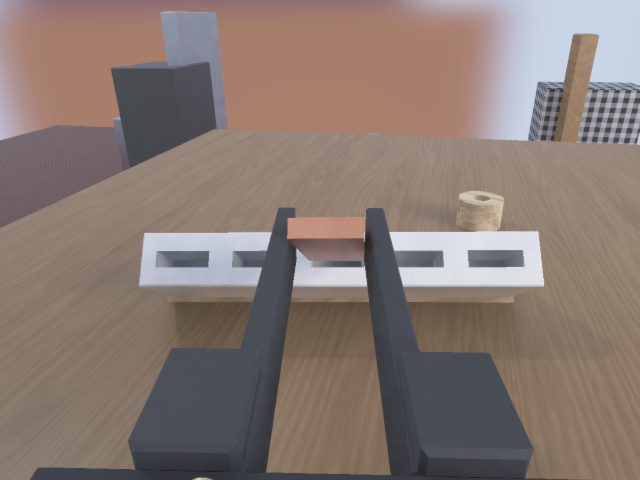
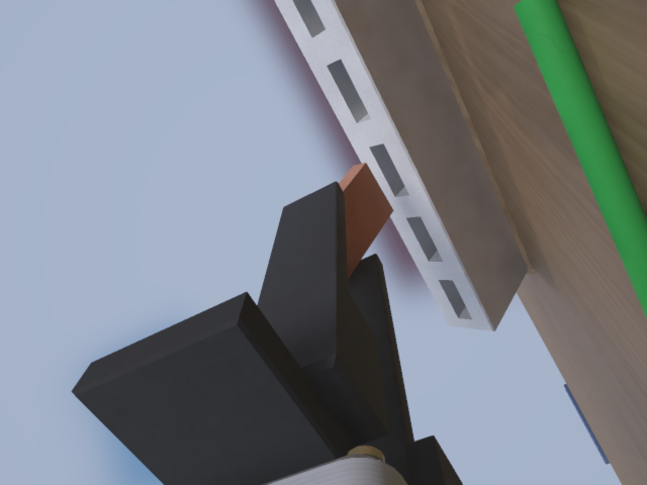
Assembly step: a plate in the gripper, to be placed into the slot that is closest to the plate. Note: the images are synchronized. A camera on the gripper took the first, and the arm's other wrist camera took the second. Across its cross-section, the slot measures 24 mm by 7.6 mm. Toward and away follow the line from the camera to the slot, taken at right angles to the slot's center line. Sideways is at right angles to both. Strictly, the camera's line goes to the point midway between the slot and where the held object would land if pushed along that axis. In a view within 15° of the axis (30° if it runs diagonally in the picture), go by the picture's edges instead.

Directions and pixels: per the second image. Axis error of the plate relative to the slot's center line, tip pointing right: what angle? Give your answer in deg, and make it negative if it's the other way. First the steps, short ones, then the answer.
Tip at [374, 188]
20 mm back along its center line: [349, 221]
If it were straight, that would be at [345, 219]
The difference has a component of 4.8 px right
At about 2.78 px/mm, that's 4.8 / 2.78 = 1.7 mm
Its tail end leans asin(1.7 / 20) = 5° that way, so its tip points left
So: -5
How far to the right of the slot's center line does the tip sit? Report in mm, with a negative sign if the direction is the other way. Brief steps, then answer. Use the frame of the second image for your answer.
Tip at [374, 188], slot at [389, 171]
Gap along the axis ≈ 11.9 mm
Pushed straight in, it lands at [389, 171]
Its miss has a component of 0.0 px right
Scale that way ≈ 2.52 px/mm
Offset = 0.0 / 2.52 = 0.0 mm
So: 0.0
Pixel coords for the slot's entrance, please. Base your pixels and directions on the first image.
[337, 258]
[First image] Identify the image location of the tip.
[337, 253]
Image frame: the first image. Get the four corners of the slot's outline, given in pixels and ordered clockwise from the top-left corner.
[309, 250], [364, 250], [364, 267], [309, 267]
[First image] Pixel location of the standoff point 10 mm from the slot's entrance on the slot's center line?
[337, 254]
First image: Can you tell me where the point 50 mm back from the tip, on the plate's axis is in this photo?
[327, 232]
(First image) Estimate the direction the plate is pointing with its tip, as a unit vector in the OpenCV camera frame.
[0.10, 0.17, 0.98]
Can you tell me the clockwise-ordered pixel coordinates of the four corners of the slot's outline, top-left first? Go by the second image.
[369, 147], [383, 143], [409, 195], [395, 197]
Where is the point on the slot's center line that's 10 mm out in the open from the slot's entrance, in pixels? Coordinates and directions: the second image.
[376, 185]
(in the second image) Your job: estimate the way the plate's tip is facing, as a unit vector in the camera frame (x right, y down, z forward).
[0.50, -0.66, 0.56]
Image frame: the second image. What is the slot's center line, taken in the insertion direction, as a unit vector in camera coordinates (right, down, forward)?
[0.58, -0.62, 0.53]
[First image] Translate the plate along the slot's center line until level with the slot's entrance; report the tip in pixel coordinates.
[337, 259]
